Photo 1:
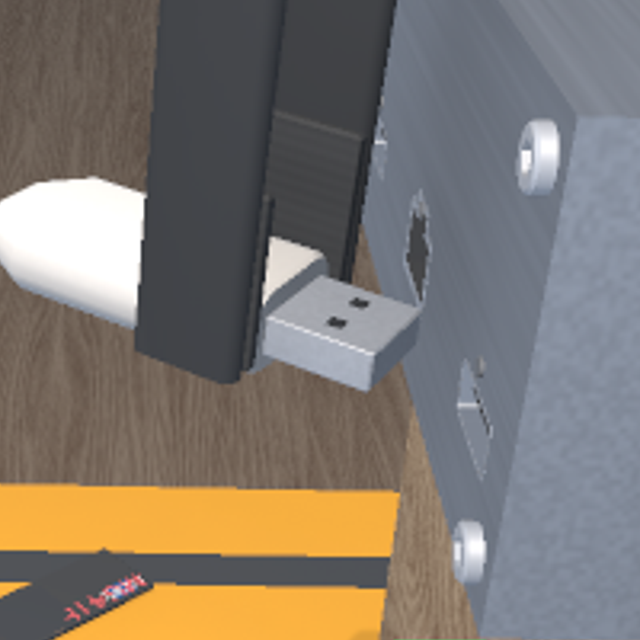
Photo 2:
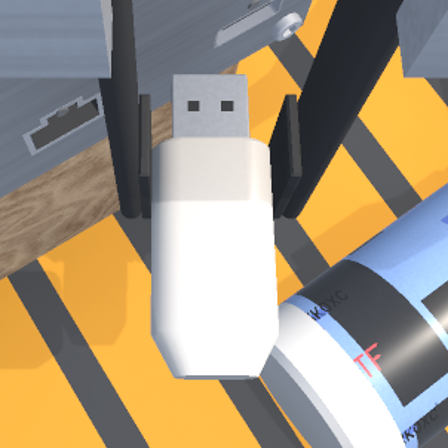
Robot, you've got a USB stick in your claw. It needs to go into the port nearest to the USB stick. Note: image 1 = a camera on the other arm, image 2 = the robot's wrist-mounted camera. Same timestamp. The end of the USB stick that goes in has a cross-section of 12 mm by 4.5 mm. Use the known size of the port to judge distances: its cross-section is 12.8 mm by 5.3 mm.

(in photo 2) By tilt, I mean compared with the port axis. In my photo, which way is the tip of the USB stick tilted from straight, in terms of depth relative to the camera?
Away from the camera
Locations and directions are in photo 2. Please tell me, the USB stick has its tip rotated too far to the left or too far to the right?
Too far to the right.
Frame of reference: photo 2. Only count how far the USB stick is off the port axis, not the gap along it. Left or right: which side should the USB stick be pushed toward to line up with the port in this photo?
right
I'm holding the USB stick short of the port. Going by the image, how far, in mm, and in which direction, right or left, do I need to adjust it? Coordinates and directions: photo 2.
11 mm, right
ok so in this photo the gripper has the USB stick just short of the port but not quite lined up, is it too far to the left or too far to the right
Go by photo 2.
too far to the left
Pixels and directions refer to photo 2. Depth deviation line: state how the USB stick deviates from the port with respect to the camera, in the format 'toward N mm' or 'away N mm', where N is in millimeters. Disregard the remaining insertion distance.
toward 5 mm
